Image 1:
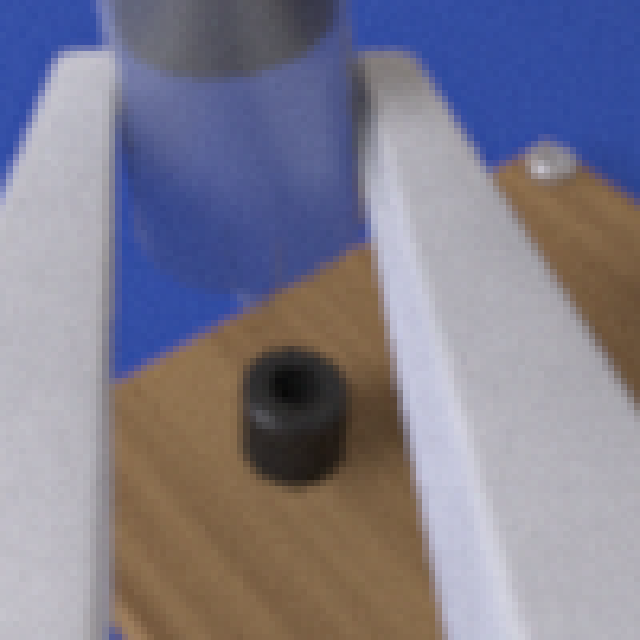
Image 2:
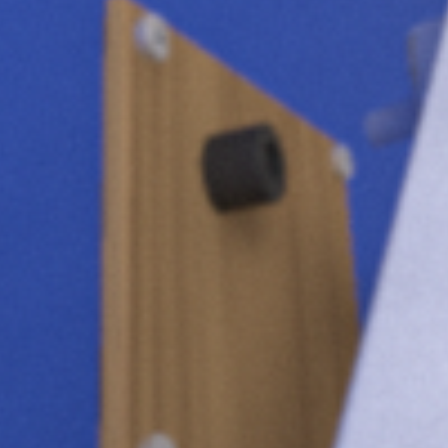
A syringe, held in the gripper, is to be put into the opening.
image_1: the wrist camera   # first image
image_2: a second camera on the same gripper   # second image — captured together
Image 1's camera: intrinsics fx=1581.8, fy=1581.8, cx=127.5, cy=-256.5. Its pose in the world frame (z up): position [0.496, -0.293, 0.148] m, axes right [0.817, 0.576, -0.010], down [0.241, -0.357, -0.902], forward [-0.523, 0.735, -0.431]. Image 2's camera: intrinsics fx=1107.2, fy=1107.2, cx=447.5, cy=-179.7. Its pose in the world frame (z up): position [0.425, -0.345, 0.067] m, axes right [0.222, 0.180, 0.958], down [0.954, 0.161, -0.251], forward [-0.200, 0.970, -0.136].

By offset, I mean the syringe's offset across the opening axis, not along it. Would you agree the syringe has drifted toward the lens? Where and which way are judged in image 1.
Yes

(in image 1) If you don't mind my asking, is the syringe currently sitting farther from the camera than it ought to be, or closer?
closer

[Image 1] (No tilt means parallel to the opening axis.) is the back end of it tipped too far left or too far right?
left

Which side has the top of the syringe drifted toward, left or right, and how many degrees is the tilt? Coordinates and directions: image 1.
Left, 7°
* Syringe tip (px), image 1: x=259, y=296
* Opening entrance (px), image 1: x=295, y=385
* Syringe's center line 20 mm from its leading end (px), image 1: x=241, y=144
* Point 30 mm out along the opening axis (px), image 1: x=305, y=178
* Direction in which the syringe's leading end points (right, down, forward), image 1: [0.13, 0.91, 0.39]
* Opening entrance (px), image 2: x=273, y=161
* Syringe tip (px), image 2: x=371, y=131
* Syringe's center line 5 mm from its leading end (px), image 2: x=402, y=120
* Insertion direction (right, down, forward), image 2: [-0.96, 0.25, 0.14]
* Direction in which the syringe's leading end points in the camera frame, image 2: [-0.92, 0.37, 0.15]
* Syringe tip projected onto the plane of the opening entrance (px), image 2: x=257, y=157
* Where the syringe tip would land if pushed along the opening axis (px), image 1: x=255, y=416

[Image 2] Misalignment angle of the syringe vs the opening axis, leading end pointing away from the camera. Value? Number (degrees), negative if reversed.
+3
